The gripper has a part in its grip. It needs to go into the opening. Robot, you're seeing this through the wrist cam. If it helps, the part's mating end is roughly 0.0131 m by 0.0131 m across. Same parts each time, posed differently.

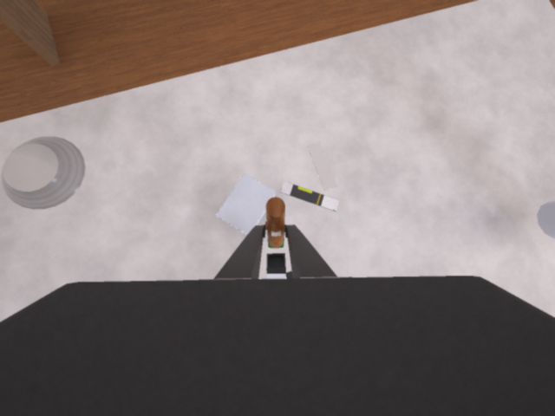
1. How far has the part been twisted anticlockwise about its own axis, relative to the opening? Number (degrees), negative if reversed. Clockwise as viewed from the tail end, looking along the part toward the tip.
0
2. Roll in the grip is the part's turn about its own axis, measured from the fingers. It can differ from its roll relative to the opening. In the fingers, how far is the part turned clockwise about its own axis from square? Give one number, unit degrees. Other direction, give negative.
0
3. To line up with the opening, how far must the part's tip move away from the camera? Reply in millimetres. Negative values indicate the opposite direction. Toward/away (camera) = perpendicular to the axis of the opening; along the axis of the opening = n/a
0.0
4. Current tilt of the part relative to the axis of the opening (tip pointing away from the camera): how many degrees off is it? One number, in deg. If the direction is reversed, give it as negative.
0
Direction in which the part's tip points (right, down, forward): [0.00, 0.72, 0.69]

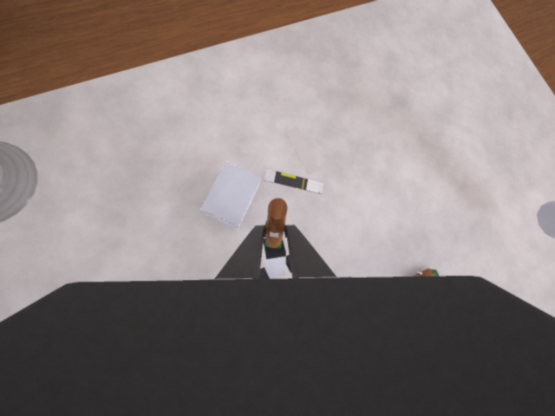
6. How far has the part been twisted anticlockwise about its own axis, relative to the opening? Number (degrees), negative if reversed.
-17
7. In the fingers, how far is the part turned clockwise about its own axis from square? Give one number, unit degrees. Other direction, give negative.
7
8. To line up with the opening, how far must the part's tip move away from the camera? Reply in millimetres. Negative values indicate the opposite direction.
4.2
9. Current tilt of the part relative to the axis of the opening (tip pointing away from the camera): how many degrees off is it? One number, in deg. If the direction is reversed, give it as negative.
3
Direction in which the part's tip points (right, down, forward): [-0.08, 0.68, 0.73]

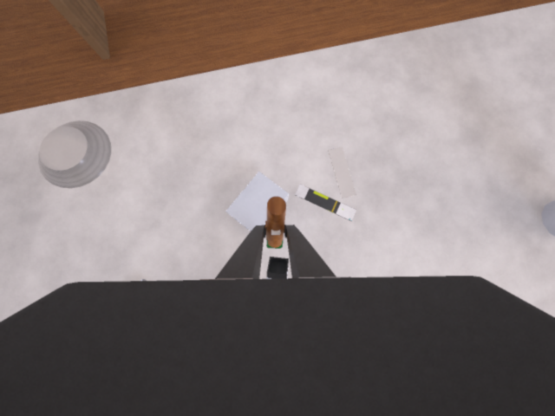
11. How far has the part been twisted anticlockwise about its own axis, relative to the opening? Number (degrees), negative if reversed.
8
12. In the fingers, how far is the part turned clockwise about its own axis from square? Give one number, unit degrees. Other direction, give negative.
0
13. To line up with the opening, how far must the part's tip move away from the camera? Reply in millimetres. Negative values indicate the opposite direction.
-7.5
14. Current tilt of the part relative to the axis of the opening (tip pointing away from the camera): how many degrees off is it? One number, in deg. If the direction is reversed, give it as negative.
-2
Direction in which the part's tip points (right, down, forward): [-0.05, 0.76, 0.65]

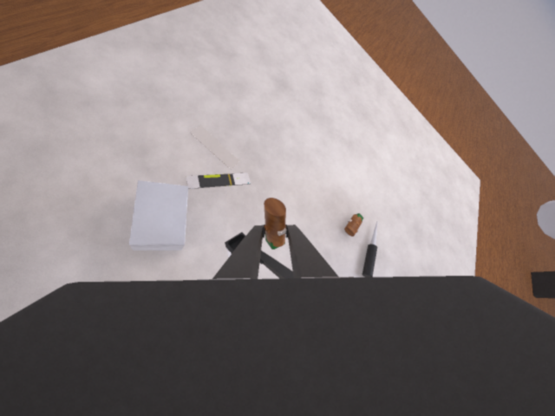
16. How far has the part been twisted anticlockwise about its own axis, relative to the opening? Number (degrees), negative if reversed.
-10
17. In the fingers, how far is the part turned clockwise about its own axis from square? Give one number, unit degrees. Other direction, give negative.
-30
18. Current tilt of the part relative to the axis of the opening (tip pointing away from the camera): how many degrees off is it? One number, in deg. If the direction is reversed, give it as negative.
0
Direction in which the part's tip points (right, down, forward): [0.00, 0.72, 0.69]

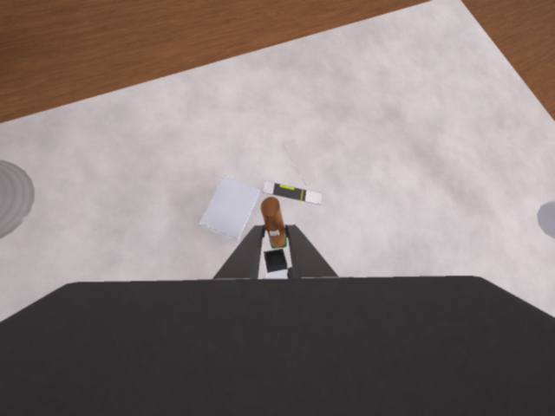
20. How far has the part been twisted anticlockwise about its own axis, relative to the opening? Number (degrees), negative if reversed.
-11
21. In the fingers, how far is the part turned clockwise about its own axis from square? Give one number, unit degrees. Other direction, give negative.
0
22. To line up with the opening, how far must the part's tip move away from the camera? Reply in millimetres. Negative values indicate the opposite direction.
-3.1
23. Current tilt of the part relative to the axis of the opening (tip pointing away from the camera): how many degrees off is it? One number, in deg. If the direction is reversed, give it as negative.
1
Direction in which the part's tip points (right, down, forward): [0.16, 0.73, 0.66]

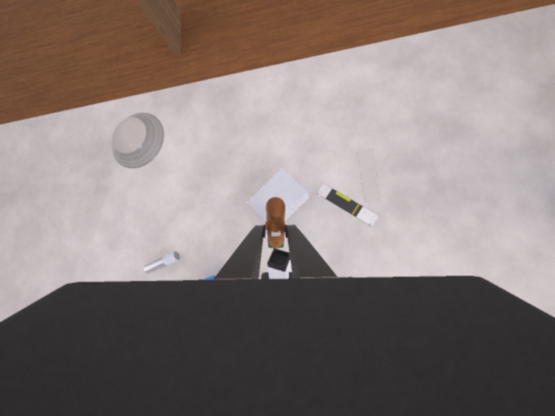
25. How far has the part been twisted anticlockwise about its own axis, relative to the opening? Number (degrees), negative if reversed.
21
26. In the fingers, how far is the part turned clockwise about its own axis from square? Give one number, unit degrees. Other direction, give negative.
0
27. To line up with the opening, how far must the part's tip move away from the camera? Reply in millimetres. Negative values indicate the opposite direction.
4.1
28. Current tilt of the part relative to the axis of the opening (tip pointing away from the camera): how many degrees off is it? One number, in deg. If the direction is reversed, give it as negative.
0
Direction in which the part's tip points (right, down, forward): [0.00, 0.72, 0.69]

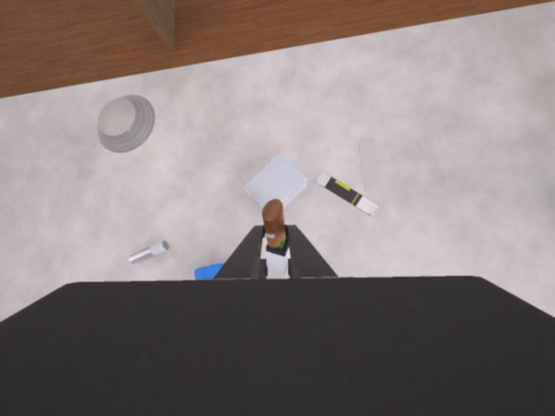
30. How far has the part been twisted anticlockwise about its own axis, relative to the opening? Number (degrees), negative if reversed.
-2
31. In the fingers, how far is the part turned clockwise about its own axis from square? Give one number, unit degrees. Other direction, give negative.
22
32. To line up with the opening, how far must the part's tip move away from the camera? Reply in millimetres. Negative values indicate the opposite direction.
5.0
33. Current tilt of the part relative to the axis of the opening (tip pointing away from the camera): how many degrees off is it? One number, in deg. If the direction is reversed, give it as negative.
6
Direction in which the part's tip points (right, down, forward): [0.08, 0.65, 0.76]

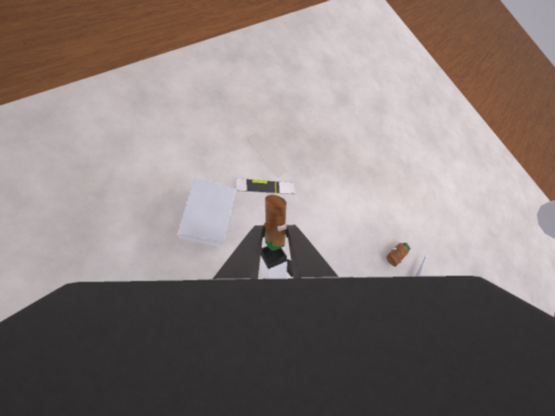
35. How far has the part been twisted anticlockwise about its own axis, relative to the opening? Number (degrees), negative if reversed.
3
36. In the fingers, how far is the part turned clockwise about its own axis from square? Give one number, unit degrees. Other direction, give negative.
-29
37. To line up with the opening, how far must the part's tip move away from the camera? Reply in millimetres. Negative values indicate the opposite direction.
-1.1
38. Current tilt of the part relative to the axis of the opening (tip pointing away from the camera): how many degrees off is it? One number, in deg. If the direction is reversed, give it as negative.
-11
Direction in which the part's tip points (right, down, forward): [-0.02, 0.86, 0.52]
